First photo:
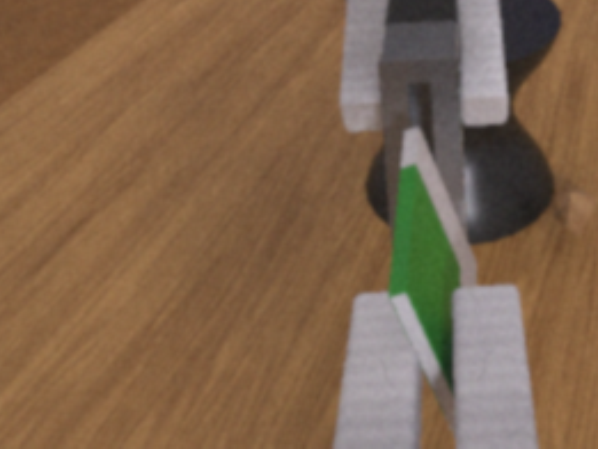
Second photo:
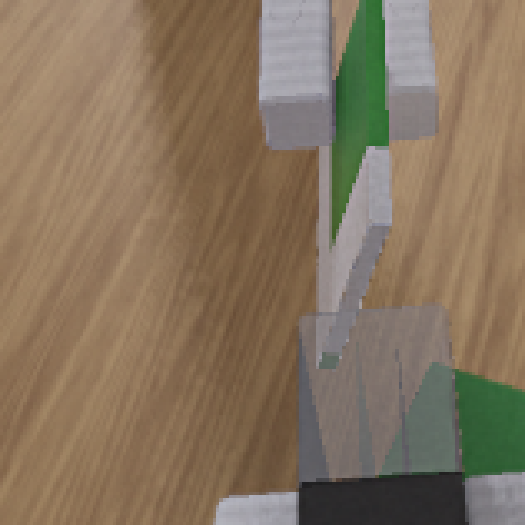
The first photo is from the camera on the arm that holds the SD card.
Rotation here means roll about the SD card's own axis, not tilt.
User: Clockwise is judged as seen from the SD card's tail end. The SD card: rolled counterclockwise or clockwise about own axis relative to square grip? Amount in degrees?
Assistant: Counterclockwise, 17°

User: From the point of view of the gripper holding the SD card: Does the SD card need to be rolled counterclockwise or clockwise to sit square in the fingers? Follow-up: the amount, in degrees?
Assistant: Clockwise, 17°
